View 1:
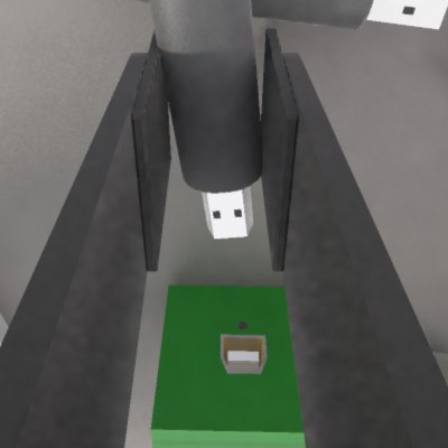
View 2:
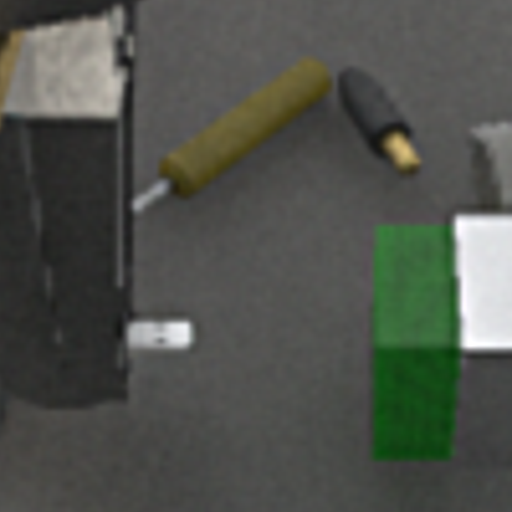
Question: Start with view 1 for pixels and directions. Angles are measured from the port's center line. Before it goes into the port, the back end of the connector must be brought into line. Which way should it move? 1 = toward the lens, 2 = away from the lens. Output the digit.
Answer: 2
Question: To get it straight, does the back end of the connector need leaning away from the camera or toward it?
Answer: Away from the camera
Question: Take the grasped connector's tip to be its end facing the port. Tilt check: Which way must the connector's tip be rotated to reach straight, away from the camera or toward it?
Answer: The tip must be rotated 2° toward the camera.
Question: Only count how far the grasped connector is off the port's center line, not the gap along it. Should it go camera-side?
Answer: Yes.
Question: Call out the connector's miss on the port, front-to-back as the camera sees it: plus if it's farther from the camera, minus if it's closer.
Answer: +1.7 mm
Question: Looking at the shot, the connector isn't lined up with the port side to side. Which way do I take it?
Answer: Right
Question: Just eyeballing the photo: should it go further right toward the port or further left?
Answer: It should go further right.
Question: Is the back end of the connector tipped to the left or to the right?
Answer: left
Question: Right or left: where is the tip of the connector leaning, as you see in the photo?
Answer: right
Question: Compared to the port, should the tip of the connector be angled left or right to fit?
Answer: Left.
